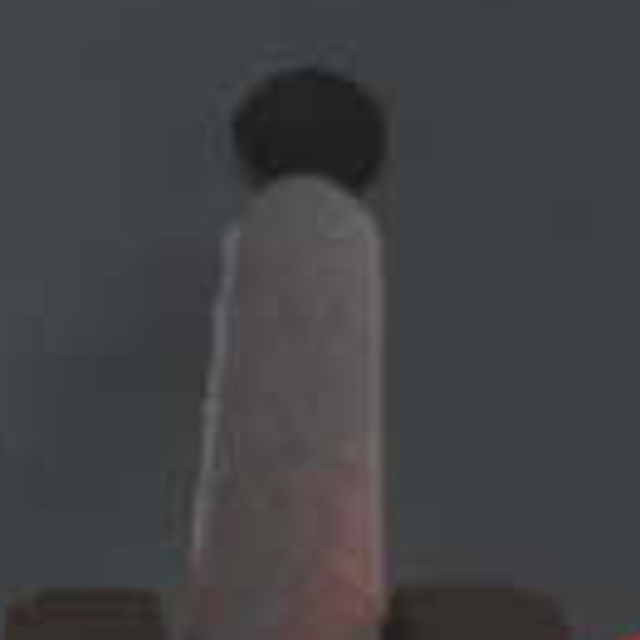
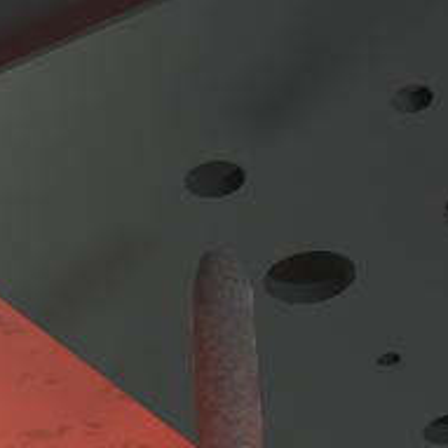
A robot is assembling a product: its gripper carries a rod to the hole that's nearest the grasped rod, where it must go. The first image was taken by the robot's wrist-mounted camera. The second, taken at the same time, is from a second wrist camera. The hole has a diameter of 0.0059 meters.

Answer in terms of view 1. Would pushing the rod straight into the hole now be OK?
Yes. It's lined up and straight, so guide it straight in.
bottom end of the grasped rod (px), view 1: (304, 222)
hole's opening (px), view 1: (308, 141)
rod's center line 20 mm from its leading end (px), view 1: (293, 446)
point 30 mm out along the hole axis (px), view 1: (288, 463)
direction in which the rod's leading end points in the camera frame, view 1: [0.16, -0.38, 0.91]
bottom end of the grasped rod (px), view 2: (219, 260)
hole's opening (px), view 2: (215, 179)
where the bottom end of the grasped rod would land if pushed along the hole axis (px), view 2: (214, 179)
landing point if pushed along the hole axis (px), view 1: (309, 141)
